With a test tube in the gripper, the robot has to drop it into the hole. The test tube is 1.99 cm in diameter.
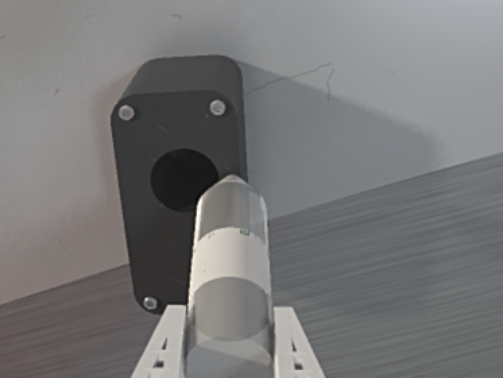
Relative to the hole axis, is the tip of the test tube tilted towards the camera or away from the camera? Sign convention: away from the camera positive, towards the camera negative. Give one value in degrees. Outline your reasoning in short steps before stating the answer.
If it were straight, the test tube would be seen about 23° from end-on
It's seen about 29° from end-on
Its back end leans 29 - 23 = 6° away from the camera, so its tip points towards the camera
=> -6
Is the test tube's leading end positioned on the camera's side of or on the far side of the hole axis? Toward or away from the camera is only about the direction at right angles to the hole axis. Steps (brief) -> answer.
Tip at x=232, y=181, hole at x=184, y=181
Gap along the axis ≈ 1.5 mm
Pushed straight in, it lands at x=232, y=179
Its miss has a component of 10.1 px towards the camera
Scale that way ≈ 2.97 px/mm
Offset = 10.1 / 2.97 = 3.4 mm
=> Camera's side
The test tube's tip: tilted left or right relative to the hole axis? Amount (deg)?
Left, 3°
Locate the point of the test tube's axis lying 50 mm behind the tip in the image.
x=230, y=278
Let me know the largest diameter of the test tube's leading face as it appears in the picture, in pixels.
16 px
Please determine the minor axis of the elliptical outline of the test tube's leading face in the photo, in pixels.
14 px
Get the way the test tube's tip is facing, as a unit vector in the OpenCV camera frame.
[-0.02, -0.62, 0.78]
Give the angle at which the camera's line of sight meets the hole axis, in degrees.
24°
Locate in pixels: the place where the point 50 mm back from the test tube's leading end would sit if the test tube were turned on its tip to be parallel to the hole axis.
x=223, y=260
